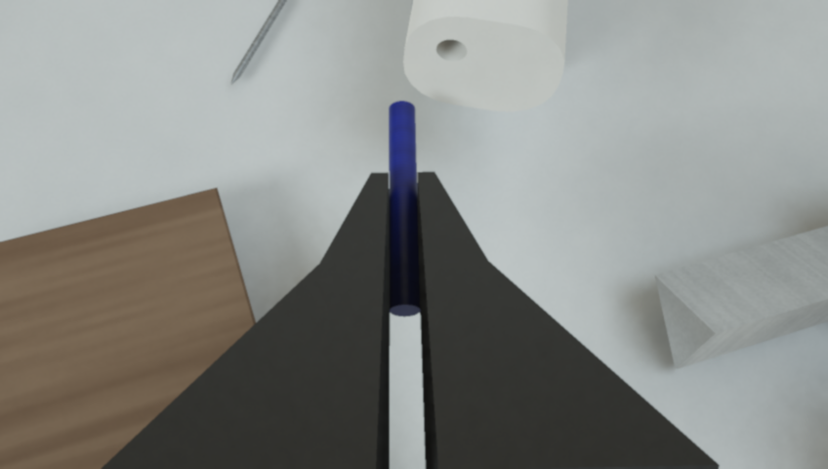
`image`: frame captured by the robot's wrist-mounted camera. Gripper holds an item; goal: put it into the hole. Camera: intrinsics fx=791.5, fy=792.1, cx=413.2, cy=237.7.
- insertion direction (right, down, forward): [0.13, -0.87, 0.48]
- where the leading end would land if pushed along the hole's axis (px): (407, 79)
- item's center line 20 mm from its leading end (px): (403, 195)
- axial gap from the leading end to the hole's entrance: 8 mm

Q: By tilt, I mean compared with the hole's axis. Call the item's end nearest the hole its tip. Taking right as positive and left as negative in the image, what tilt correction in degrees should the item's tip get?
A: 9°

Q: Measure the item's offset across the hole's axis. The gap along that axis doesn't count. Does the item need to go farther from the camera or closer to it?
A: Closer to the camera, by 11 mm.

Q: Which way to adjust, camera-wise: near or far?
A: Near.
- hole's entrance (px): (451, 50)
